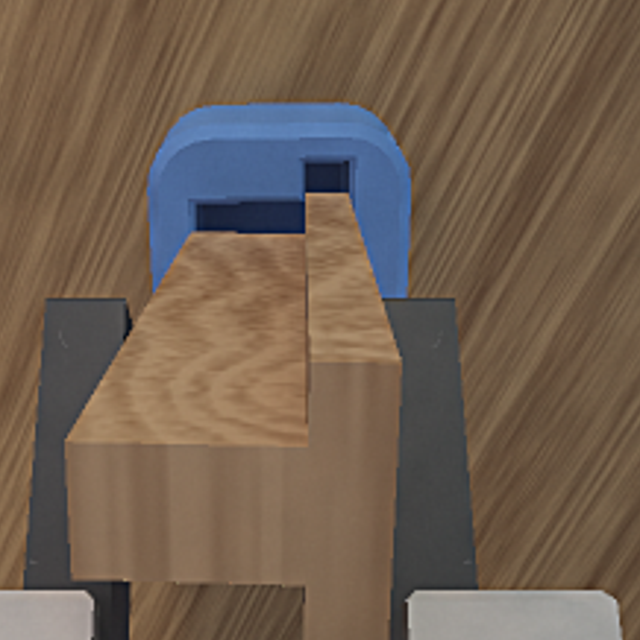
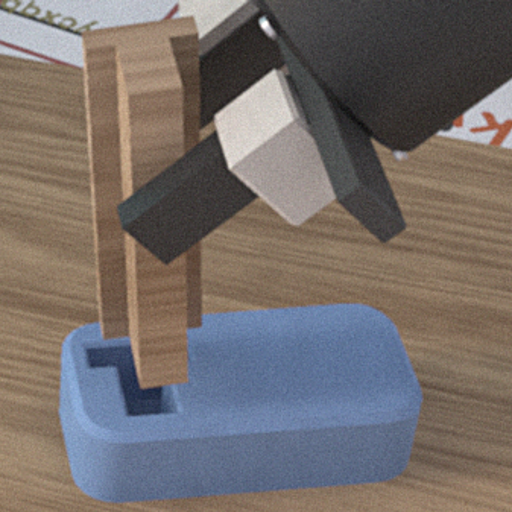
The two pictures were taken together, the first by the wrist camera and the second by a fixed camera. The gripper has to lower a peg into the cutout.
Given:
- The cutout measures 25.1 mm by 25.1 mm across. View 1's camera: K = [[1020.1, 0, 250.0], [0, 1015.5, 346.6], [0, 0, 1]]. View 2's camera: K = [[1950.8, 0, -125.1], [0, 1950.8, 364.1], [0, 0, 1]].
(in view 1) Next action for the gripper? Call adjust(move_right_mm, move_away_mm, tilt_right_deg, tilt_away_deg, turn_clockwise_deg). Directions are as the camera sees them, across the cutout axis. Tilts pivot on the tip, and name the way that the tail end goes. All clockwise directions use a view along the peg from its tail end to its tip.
adjust(0.6, -2.2, 2, 5, -1)
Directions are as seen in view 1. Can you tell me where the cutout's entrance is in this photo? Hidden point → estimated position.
(271, 239)
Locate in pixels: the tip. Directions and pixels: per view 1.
(268, 268)
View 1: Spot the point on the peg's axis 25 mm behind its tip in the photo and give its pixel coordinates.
(262, 307)
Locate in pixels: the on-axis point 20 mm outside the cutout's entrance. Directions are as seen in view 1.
(272, 276)
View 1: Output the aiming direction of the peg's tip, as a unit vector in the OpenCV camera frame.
[0.05, -0.28, 0.96]
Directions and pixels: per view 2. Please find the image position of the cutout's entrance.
(144, 376)
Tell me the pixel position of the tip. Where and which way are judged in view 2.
(156, 349)
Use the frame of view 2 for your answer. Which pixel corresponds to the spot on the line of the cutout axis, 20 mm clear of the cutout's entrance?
(149, 315)
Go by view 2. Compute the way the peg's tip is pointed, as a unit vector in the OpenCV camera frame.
[0.13, 0.70, 0.71]
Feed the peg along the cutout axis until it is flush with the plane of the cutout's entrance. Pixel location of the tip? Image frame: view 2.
(153, 377)
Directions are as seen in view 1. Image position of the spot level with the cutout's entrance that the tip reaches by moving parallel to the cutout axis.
(268, 252)
